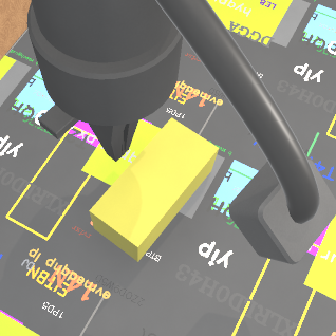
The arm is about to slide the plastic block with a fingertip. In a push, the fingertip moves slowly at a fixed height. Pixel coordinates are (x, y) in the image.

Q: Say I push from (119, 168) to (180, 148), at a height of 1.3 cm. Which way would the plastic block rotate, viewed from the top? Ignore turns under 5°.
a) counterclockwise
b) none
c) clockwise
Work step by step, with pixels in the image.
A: In the image, it goes mostly right.
The center of mass is at (154, 189).
The push's line passes above the center of mass.
Pushing right, above the center of mass, turns it clockwise.
Answer: c
